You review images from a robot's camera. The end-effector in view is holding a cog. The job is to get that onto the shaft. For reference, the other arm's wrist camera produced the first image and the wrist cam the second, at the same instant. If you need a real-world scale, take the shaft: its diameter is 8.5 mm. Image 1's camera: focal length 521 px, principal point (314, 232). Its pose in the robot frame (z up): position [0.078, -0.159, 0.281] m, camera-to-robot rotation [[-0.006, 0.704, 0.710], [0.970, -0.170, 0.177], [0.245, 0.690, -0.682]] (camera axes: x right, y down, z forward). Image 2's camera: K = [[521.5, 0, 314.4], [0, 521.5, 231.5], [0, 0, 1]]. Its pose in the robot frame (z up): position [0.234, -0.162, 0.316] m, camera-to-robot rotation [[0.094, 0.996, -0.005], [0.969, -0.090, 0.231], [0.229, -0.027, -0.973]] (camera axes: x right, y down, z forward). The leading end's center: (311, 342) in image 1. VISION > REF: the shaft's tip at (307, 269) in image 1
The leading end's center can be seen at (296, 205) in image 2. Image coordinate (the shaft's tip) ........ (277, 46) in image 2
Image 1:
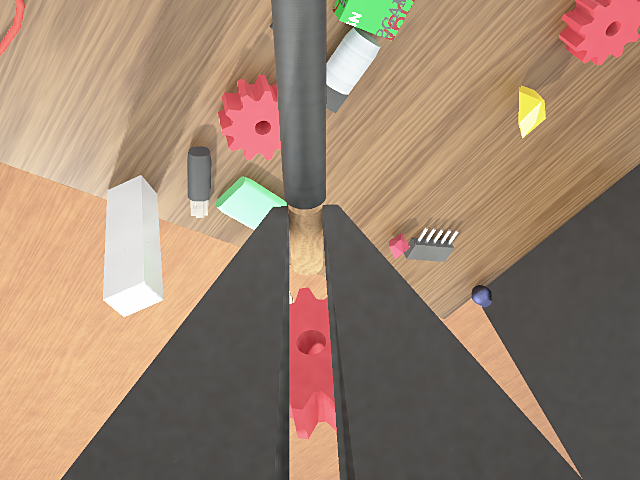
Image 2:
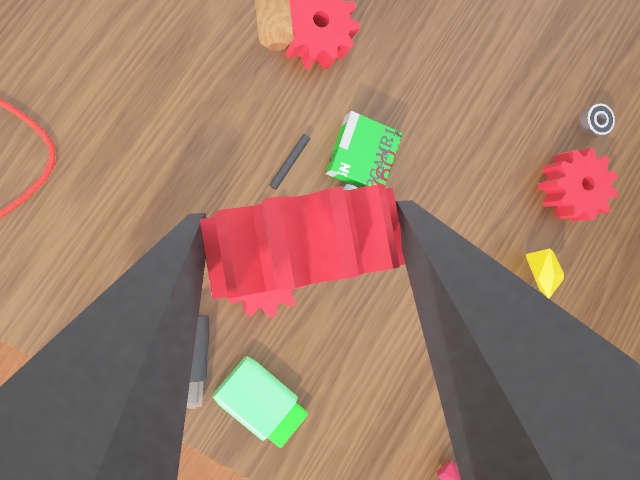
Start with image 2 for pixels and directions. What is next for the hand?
Swing the cog's back end 3.6 deg left, pivoting on its leading end. Move the cog 0.5 mm left and 5.3 mm towards the camera. Then guide it straight on.
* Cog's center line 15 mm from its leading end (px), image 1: (314, 367)
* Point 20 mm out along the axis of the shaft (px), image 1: (309, 317)
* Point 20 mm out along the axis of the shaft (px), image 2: (285, 125)
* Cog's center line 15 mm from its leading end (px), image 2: (307, 264)
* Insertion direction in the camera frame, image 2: [-0.11, -0.99, 0.09]
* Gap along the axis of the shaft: 39.1 mm
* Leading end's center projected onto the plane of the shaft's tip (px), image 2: (280, 55)
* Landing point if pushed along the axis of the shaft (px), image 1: (308, 256)
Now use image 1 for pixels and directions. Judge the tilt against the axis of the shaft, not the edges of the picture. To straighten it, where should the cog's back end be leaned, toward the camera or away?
It should be leaned toward the camera.
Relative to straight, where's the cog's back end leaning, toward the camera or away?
It's leaning away from the camera.
